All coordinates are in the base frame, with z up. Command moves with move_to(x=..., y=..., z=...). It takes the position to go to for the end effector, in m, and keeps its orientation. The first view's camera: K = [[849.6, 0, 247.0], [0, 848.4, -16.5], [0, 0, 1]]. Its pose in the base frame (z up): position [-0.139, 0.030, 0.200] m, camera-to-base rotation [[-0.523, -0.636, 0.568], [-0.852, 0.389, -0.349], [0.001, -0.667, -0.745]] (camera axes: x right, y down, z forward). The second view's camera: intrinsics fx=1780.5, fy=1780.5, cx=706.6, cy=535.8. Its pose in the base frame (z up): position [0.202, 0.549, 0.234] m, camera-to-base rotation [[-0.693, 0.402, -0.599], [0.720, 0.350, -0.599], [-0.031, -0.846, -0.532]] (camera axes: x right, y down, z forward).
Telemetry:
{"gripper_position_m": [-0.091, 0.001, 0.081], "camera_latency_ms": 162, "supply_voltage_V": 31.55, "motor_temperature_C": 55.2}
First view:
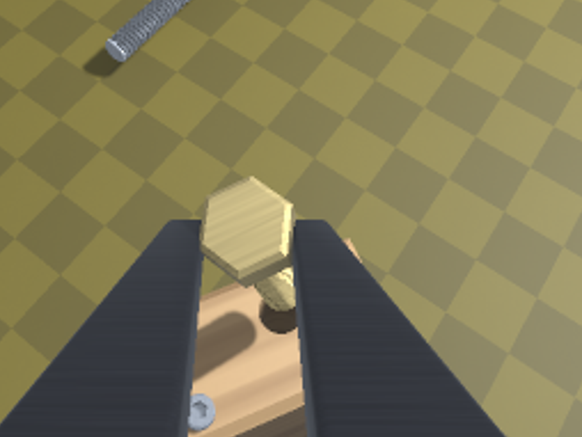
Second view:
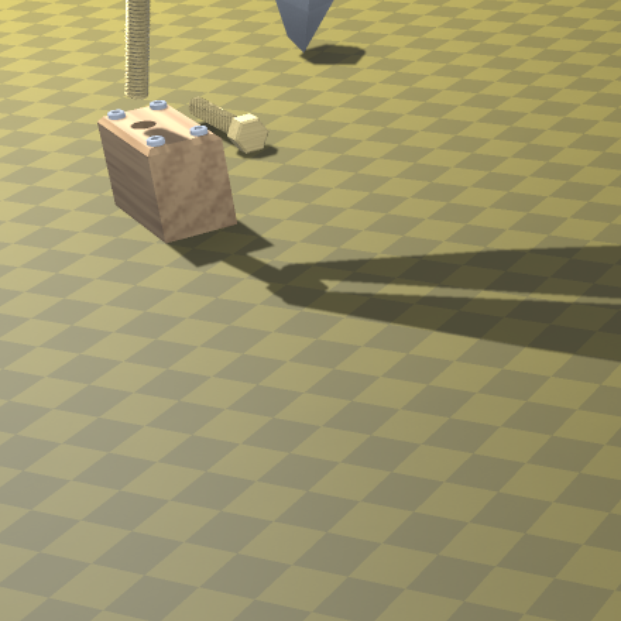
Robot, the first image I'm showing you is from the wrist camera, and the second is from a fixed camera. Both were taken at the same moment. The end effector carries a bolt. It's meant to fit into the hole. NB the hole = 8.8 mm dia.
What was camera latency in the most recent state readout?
162 ms
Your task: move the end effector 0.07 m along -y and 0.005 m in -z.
move_to(x=-0.091, y=-0.069, z=0.076)
